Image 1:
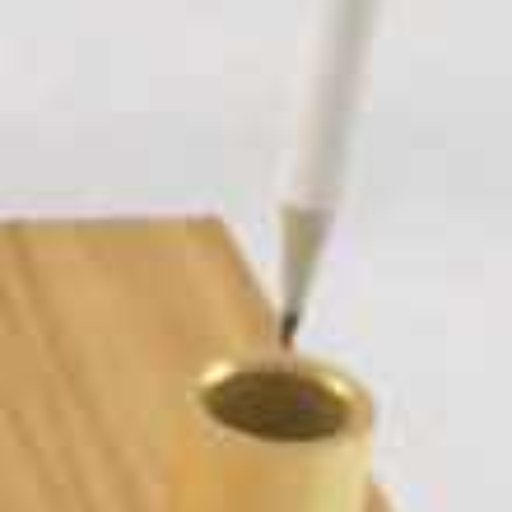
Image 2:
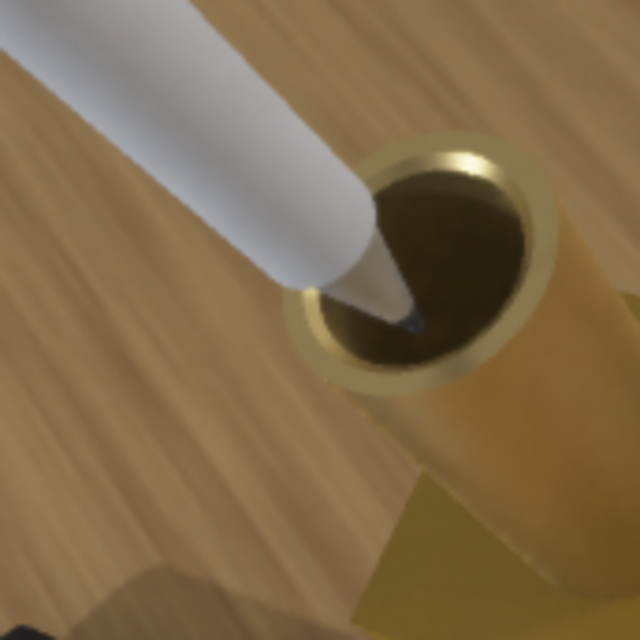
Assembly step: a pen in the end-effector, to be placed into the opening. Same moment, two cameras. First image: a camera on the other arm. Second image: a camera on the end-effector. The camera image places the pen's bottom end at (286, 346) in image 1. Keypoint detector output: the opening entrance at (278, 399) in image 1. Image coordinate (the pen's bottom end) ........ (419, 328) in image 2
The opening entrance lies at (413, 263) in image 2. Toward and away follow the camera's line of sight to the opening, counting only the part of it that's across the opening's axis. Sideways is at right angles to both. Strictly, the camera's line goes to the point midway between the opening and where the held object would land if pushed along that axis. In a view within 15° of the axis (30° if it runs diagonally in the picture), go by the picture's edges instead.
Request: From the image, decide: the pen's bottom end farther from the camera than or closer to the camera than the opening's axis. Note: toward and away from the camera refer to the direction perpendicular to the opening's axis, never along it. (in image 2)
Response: Closer

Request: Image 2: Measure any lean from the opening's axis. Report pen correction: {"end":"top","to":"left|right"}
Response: {"end":"top","to":"right"}

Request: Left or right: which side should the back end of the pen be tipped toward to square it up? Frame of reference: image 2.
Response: Right
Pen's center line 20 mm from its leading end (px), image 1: (317, 173)
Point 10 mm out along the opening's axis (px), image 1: (290, 313)
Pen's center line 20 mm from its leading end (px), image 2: (300, 216)
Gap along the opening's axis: 0.26 cm
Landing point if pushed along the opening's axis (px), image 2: (431, 341)
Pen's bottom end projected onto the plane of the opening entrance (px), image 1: (283, 368)

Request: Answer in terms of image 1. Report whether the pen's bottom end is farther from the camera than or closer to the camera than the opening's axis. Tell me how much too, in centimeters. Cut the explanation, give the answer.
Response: 0.66 cm farther

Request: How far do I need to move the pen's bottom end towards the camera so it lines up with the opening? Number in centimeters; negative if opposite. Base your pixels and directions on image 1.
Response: 0.66
